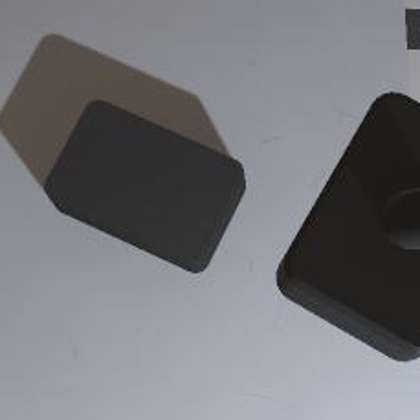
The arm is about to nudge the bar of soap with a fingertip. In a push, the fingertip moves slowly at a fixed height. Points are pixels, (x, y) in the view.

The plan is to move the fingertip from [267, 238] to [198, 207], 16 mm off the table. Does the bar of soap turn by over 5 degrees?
No.
